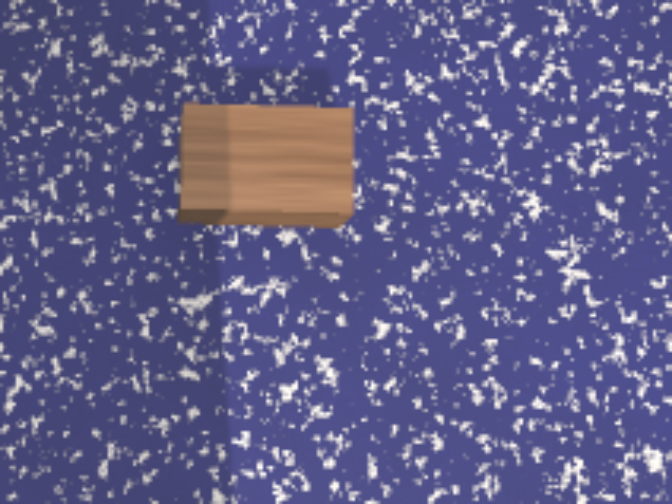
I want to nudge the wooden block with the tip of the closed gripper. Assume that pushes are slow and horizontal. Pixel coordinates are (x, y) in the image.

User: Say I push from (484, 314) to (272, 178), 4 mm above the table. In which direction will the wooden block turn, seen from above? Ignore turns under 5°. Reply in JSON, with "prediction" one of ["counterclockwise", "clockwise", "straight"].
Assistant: {"prediction": "straight"}
